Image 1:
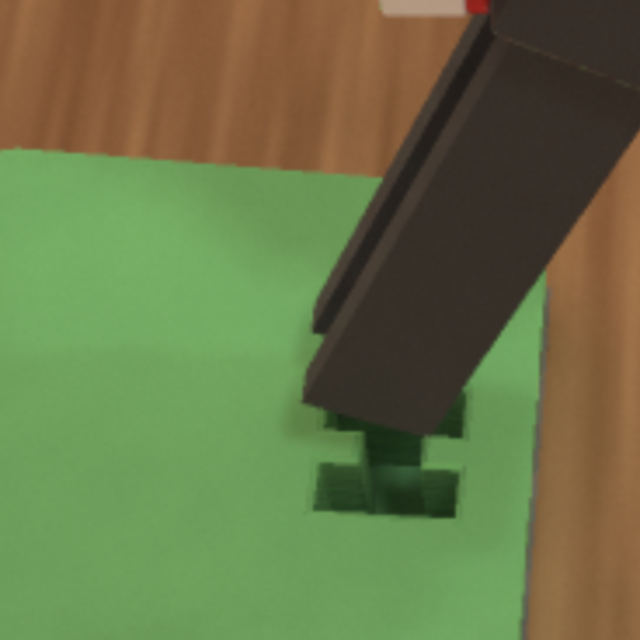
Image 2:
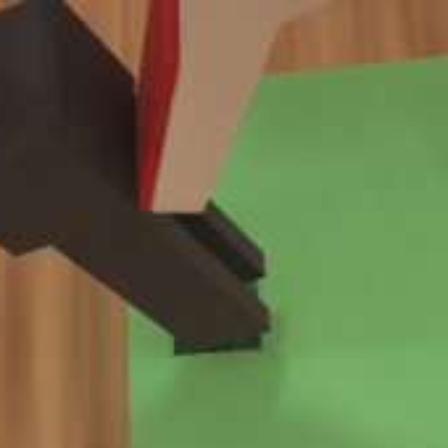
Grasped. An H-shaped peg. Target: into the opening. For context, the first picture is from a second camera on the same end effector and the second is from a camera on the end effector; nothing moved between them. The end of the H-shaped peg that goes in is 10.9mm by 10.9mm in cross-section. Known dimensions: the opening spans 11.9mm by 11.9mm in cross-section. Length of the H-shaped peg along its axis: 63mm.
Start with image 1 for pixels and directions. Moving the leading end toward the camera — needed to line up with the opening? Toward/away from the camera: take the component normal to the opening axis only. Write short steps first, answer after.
Image 1: leading end at (368, 374), opening at (391, 447)
Image 2: leading end at (230, 304), opening at (215, 314)
Let g be the gap along the axis, d the offset away from image 1's camera, and s the offset to the right in image 1
s ≈ -0.9 mm
In image 1 it looks 6.4 mm out along the axis: 0.38 g + 0.92 d + 0.01 s = 6.4
In image 2 it looks 1.2 mm out along the axis: 0.59 g - 0.78 d - 0.21 s = 1.2
Solving: g = 7.1 mm, d = 4.0 mm
So: Yes
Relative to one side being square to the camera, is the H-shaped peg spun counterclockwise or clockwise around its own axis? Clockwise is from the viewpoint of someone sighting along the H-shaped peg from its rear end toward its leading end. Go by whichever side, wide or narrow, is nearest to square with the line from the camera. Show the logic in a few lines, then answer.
Across its leading end, its midline runs from (314, 359) to (421, 389)
Square to the camera, that would run from (319, 345) to (417, 402)
So it's rolled about 19° counterclockwise
So: Counterclockwise
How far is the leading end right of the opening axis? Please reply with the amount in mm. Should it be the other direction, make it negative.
-0.9
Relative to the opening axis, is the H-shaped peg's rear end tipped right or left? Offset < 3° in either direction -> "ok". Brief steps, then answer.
Leading end at (368, 374)
30 mm back along its center line: (513, 139)
If it were straight, that would be at (339, 190)
The difference has a component of 183.3 px right
At about 14.47 px/mm, that's 183.3 / 14.47 = 12.7 mm
Its rear end leans asin(12.7 / 30) = 25° that way, so its leading end points left
So: Right
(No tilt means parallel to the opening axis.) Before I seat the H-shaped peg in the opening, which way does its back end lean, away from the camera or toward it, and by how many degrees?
Away from the camera, by 9 degrees.
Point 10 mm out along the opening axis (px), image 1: (384, 401)
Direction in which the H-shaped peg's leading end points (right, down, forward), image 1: [-0.50, 0.57, 0.65]
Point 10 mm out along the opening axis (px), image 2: (215, 268)
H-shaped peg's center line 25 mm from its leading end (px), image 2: (151, 236)
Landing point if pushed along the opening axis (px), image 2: (230, 335)
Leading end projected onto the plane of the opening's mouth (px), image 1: (374, 407)
